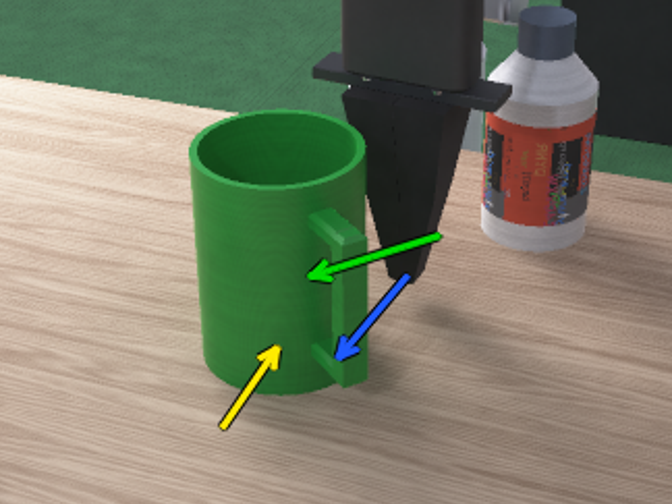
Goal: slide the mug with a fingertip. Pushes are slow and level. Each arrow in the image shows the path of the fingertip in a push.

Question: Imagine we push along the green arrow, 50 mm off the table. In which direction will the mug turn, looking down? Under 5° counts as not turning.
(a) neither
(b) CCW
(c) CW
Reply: c
